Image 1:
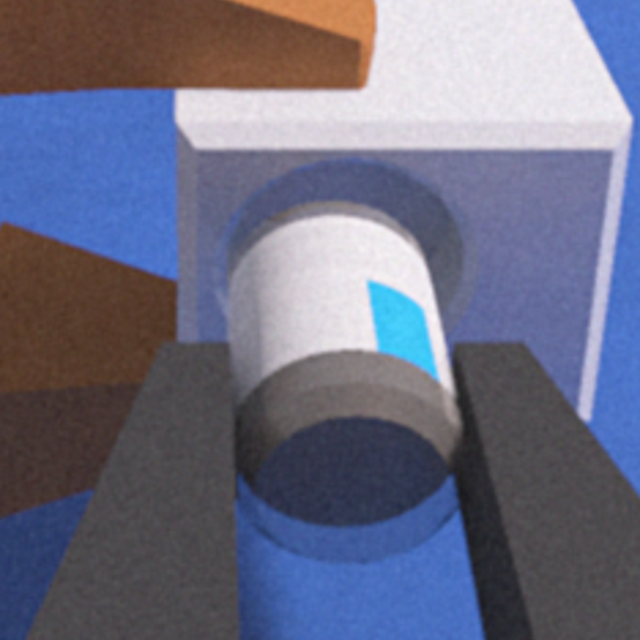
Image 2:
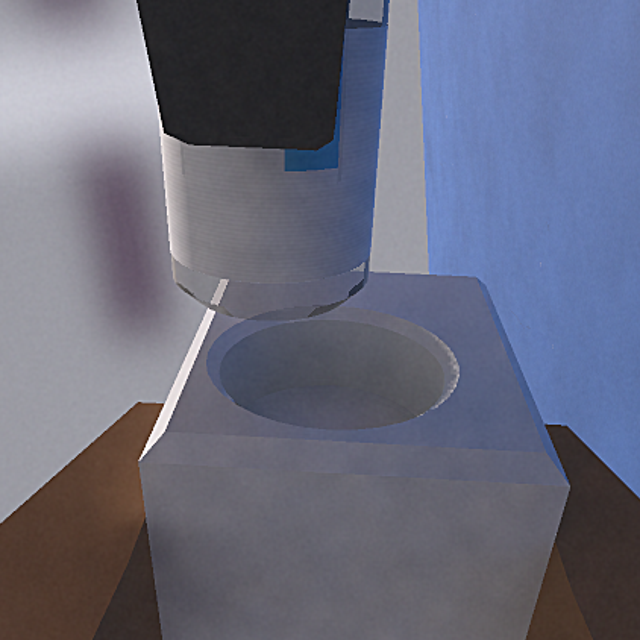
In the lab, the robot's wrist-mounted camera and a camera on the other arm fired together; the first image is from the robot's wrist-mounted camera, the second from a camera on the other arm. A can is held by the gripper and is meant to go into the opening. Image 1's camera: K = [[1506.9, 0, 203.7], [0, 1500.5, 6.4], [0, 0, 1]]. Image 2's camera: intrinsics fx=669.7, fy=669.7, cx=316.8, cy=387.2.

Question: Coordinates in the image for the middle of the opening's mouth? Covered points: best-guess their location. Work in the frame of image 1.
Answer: [346, 271]
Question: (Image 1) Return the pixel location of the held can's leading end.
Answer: [326, 274]
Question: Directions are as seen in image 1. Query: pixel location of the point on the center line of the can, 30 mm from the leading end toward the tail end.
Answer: [349, 466]
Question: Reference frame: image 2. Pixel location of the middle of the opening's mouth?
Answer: [332, 357]
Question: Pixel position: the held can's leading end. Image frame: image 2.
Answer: [271, 286]
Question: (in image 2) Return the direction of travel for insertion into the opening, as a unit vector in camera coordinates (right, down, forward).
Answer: [-0.03, 0.85, 0.52]
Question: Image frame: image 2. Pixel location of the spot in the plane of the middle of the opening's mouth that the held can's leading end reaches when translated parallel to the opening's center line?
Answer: [271, 368]
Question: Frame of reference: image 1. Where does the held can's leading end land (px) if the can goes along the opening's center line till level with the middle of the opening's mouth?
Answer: [319, 220]
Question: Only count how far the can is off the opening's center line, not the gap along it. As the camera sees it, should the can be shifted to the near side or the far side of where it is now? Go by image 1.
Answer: the far side
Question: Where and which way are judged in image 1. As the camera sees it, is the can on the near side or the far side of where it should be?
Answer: the near side
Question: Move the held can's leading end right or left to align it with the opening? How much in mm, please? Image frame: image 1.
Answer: right, 2.3 mm
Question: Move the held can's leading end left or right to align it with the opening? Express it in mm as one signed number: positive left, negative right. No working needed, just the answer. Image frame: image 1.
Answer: -2.3
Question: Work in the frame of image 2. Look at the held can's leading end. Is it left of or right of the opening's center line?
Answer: left
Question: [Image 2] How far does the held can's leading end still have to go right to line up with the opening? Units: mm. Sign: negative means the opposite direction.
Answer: 7.5
